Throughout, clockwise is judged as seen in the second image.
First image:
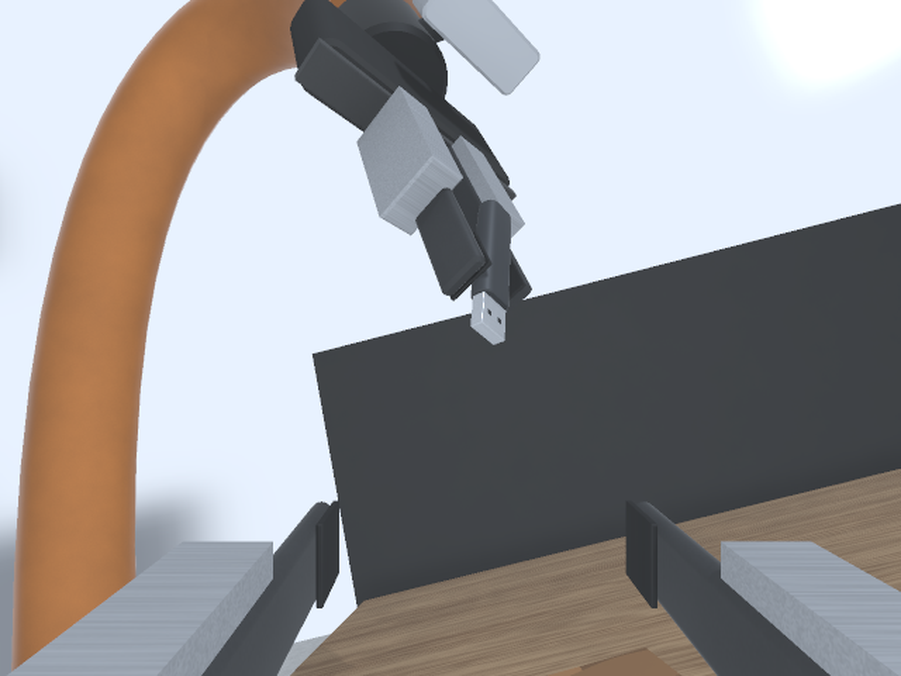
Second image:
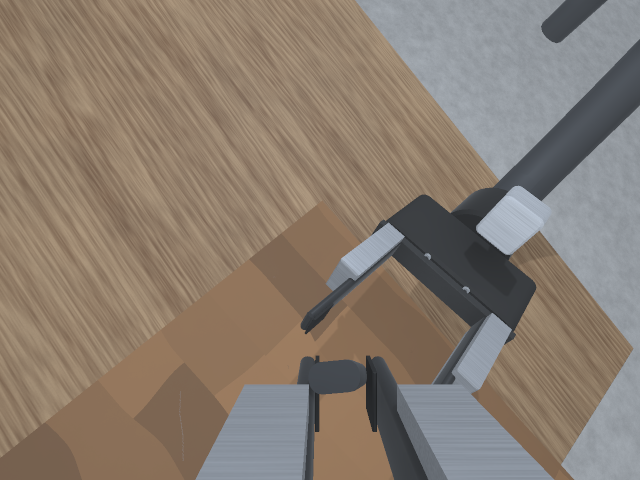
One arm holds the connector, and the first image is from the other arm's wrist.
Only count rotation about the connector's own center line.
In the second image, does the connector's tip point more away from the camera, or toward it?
Away
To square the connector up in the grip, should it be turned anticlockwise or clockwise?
Clockwise
